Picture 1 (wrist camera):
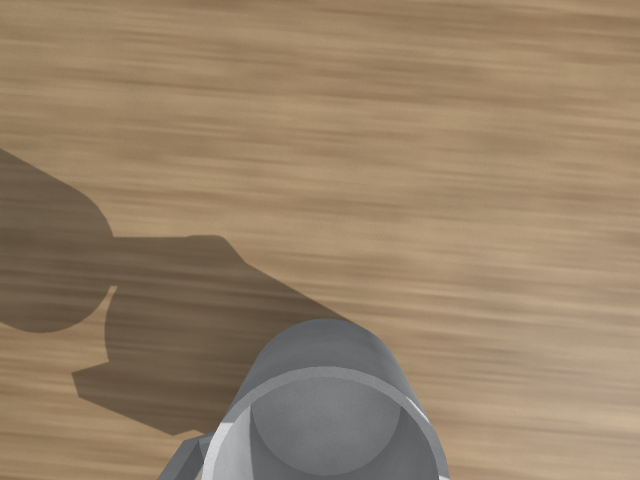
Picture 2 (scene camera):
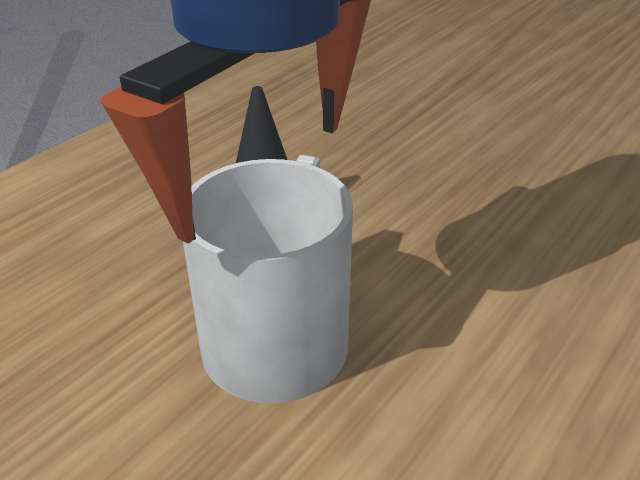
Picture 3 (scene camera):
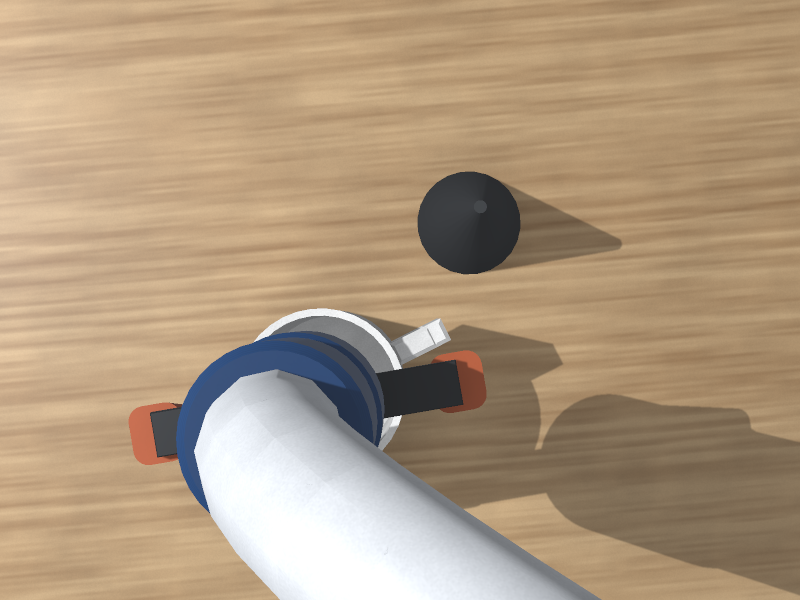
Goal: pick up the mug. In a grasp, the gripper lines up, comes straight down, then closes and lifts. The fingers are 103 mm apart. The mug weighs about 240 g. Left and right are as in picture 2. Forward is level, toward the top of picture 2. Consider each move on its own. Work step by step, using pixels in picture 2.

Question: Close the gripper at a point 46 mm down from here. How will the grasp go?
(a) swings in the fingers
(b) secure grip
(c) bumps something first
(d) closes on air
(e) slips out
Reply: Open fingertips: (202, 317) and (327, 206)
Their height above the table: 65 mm
Way in: clear.
The fingers overlap it by 31 mm from their tips.
Width at the pads: 81 mm
Once gripped, the pads press on it head-on.
Weight: about 240 g
Center of mass: (275, 282), 17 mm horizontally from the middle of where it's gripped
The pads can hold that.
Answer: b

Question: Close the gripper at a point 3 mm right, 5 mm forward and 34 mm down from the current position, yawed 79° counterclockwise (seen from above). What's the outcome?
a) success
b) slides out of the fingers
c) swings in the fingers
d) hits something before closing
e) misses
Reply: Open fingertips: (211, 190) and (353, 280)
Their height above the table: 76 mm
Way in: clear.
The fingers overlap it by 19 mm from their tips.
Width at the pads: 80 mm
Once gripped, the pads press on it about 10° from head-on.
Weight: about 240 g
Center of mass: (275, 282), 8 mm horizontally from the middle of where it's gripped
The pads can hold that.
Answer: a

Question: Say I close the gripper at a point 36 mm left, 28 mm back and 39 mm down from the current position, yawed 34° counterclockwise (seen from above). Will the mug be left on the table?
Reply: Open fingertips: (202, 217) and (172, 369)
Their height above the table: 71 mm
Way in: a finger hits the mug at (202, 178).
Answer: Yes.

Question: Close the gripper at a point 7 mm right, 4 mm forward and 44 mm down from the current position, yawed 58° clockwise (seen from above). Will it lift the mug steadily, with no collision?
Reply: Open fingertips: (182, 247) and (387, 250)
Their height above the table: 66 mm
Way in: clear.
The fingers overlap it by 30 mm from their tips.
Width at the pads: 81 mm
Once gripped, the pads press on it head-on.
Weight: about 240 g
Center of mass: (275, 282), 3 mm horizontally from the middle of where it's gripped
The pads can hold that.
Answer: Yes.

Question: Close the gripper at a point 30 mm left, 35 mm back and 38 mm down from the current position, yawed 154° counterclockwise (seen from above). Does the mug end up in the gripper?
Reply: Open fingertips: (86, 335) and (299, 256)
Their height above the table: 72 mm
Way in: clear.
The fingers overlap it by 24 mm from their tips.
Width at the pads: 5 mm
Once gripped, the pads press on it about 10° from head-on.
Weight: about 240 g
Center of mass: (275, 282), 45 mm horizontally from the middle of where it's gripped
The pads can hold that.
Answer: Yes

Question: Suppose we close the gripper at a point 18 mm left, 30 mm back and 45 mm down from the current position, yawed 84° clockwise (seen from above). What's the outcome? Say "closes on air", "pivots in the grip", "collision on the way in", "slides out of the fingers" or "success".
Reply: Open fingertips: (140, 263) and (327, 332)
Their height above the table: 66 mm
Way in: clear.
The fingers overlap it by 30 mm from their tips.
They meet a corner or a slope.
That's too steep for friction to hold.
Answer: slides out of the fingers

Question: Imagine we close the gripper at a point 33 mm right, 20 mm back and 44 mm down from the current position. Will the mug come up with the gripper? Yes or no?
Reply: Open fingertips: (274, 346) and (391, 224)
Their height above the table: 67 mm
Way in: clear.
The fingers overlap it by 29 mm from their tips.
They meet a corner or a slope.
That's too steep for friction to hold.
Answer: No

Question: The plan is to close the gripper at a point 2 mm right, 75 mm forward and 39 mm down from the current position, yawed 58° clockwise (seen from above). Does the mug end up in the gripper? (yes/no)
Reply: Open fingertips: (192, 164) and (370, 166)
Their height above the table: 71 mm
Way in: clear.
Between the pads: nothing. They close 4 mm to the side of it.
Answer: no
